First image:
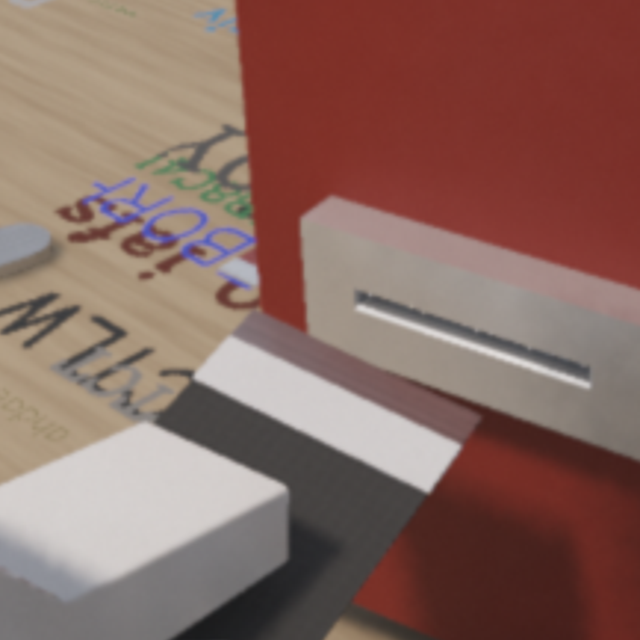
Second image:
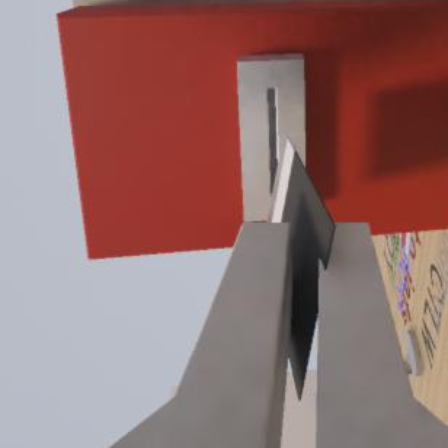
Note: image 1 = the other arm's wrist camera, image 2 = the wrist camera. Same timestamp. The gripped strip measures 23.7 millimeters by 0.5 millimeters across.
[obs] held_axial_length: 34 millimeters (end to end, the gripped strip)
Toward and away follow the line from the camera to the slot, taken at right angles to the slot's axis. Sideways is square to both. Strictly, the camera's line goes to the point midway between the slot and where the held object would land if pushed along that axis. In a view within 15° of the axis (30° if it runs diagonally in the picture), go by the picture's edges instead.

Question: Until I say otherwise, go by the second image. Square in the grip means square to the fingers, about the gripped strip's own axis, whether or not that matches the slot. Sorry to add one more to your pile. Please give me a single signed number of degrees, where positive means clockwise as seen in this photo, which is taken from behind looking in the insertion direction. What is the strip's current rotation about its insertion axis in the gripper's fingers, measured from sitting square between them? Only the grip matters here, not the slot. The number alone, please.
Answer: 11
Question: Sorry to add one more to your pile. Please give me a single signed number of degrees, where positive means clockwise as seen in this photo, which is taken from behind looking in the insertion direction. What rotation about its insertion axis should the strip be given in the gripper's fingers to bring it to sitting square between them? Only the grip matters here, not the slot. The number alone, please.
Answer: -11
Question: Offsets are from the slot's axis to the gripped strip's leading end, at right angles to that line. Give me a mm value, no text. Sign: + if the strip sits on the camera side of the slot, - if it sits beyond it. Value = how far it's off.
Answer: -5.7
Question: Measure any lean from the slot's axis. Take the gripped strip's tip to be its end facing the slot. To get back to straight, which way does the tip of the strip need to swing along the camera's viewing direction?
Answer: Toward the camera
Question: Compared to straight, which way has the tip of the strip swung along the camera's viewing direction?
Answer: Away from the camera
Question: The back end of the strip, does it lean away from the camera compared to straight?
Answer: No
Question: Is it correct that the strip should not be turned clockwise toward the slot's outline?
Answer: Yes
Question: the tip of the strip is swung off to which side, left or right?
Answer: left
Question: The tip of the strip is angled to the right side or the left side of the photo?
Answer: It is angled to the left side.
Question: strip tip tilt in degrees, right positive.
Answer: -9
